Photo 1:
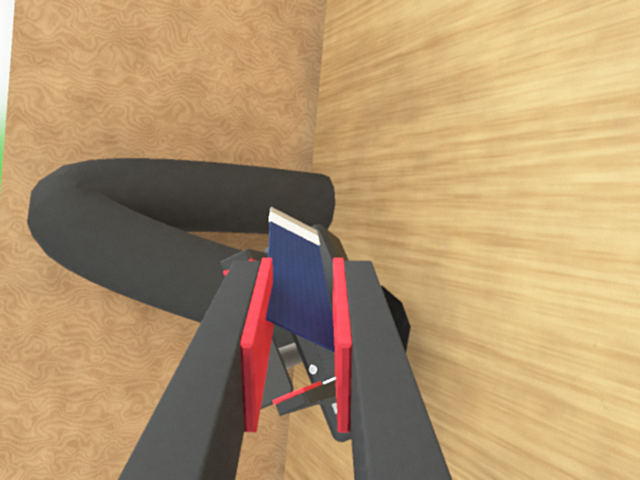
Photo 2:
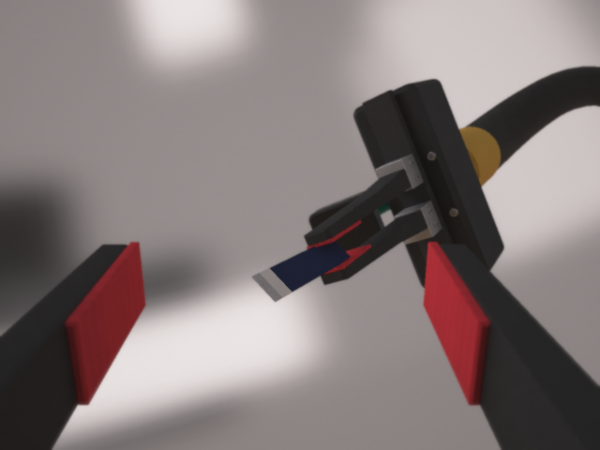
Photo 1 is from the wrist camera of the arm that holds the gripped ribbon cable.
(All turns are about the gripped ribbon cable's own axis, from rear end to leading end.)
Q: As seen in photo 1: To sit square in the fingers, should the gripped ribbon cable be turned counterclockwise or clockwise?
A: Counterclockwise
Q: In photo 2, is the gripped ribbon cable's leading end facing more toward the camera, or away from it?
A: Toward
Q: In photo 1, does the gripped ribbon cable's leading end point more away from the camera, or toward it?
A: Away
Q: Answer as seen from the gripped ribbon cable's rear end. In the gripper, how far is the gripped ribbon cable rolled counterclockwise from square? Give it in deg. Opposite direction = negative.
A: -30
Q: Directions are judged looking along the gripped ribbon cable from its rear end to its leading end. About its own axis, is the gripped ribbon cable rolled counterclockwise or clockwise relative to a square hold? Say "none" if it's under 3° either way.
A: Clockwise
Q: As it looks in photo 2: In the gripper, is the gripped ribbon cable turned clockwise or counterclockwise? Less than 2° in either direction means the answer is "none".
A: Counterclockwise
